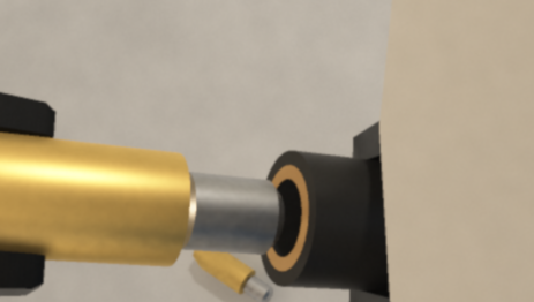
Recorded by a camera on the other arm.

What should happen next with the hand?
It's lined up and straight, so push it straight in.
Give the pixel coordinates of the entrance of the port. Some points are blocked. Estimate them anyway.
x=284, y=217
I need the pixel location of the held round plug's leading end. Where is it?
x=273, y=217
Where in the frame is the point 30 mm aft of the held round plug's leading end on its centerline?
x=42, y=198
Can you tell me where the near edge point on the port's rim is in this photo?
x=302, y=219
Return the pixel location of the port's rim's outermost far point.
x=269, y=216
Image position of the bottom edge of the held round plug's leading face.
x=271, y=243
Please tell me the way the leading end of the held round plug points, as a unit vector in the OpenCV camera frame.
[0.92, 0.11, 0.38]
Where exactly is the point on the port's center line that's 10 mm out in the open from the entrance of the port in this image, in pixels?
x=214, y=211
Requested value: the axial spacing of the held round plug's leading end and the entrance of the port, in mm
1.7 mm
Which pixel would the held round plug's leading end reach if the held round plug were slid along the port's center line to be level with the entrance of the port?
x=284, y=218
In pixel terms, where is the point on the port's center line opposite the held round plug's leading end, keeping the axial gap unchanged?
x=273, y=216
